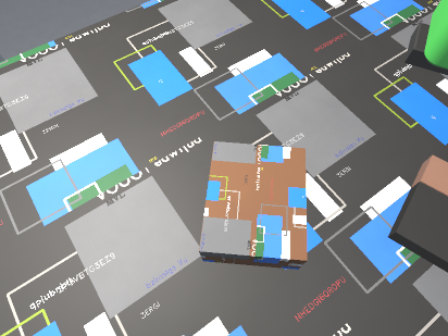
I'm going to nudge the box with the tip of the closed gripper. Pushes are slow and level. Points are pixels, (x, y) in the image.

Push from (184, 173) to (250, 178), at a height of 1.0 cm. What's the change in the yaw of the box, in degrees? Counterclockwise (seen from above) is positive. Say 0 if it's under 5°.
-28
